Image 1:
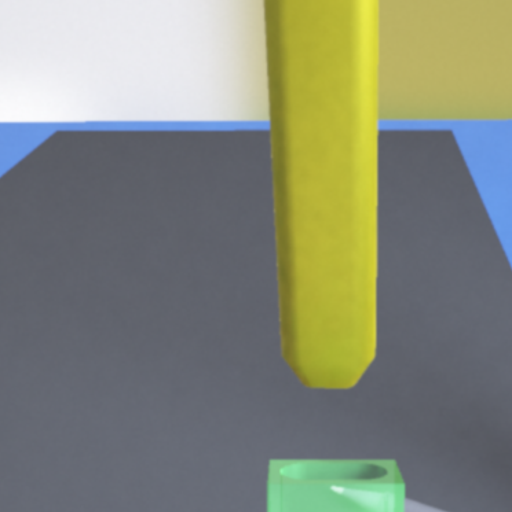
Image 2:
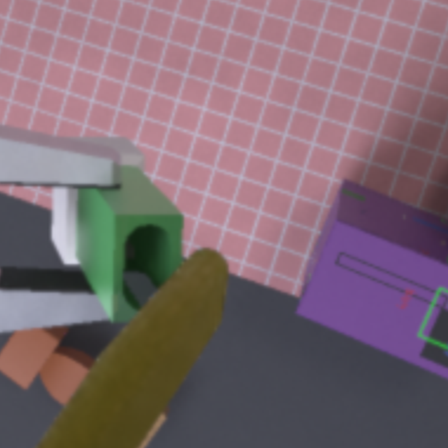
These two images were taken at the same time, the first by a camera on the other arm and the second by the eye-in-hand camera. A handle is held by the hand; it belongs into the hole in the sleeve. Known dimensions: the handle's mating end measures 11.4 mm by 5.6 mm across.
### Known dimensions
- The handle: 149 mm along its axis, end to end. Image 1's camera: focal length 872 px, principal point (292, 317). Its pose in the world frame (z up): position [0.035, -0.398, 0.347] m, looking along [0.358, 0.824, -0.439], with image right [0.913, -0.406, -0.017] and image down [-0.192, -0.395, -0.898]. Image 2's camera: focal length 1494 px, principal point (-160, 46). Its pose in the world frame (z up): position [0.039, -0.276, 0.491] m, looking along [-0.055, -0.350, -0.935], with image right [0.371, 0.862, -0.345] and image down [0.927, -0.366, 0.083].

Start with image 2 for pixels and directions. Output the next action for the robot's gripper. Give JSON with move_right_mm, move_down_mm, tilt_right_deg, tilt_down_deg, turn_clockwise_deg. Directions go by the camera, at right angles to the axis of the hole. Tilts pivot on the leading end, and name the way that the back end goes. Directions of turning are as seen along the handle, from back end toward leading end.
{"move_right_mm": -6.3, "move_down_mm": 0.4, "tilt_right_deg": 22, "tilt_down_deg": 2, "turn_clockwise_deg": -6}
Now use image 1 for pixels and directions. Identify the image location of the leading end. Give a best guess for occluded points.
(328, 380)
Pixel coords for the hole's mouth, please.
(334, 471)
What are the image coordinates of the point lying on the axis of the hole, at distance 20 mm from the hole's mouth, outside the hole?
(335, 301)
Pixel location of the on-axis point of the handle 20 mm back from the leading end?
(325, 230)
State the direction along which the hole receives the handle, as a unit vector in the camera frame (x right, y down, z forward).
[0.00, 0.99, 0.12]
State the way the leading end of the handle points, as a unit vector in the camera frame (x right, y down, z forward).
[0.04, 0.88, 0.48]
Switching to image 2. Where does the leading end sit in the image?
(208, 284)
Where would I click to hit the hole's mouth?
(147, 268)
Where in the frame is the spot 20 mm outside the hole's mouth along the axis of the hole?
(177, 309)
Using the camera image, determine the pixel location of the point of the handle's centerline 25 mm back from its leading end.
(174, 329)
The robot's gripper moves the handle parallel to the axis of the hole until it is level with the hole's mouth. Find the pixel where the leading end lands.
(193, 266)
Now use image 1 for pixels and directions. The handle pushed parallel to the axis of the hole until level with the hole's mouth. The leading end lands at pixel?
(328, 456)
